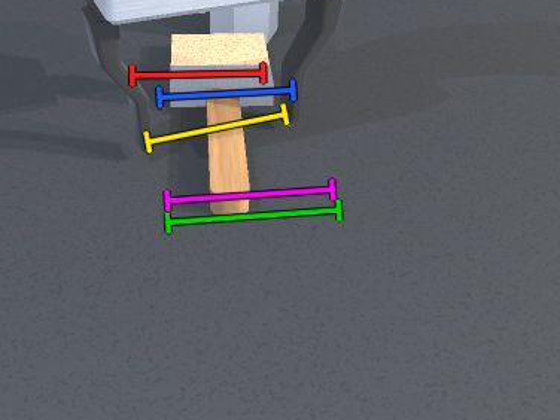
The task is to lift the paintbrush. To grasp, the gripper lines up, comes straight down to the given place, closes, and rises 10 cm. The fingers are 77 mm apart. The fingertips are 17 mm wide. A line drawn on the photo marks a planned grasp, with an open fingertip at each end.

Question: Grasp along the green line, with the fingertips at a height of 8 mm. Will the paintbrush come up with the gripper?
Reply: No.
